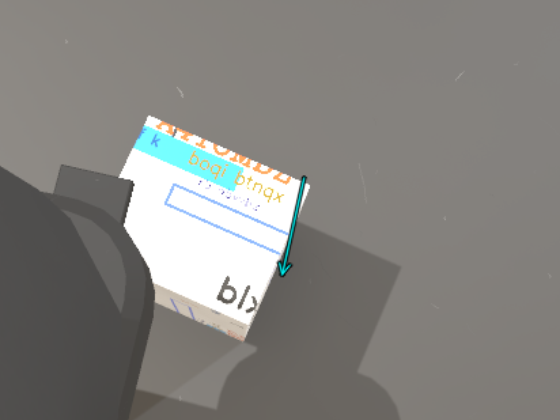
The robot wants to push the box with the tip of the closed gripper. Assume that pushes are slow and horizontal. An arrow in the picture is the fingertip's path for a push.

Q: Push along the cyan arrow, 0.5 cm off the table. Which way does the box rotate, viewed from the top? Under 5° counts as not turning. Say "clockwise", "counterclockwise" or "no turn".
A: clockwise
